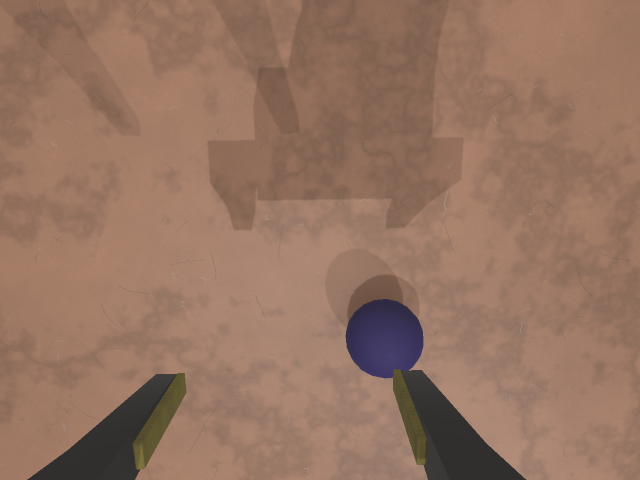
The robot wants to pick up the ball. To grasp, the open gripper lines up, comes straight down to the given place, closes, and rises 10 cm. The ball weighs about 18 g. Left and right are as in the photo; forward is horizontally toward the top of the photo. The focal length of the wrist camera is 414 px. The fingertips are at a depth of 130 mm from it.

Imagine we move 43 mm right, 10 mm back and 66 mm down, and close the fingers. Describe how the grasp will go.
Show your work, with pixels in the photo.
Open fingertips: [321, 325] and [457, 323]
Their height above the table: 28 mm
Way in: clear.
The fingers overlap it by 9 mm from their tips.
They meet a corner or a slope.
That's too steep for friction to hold.
Answer: It slips out of the fingers as they lift.
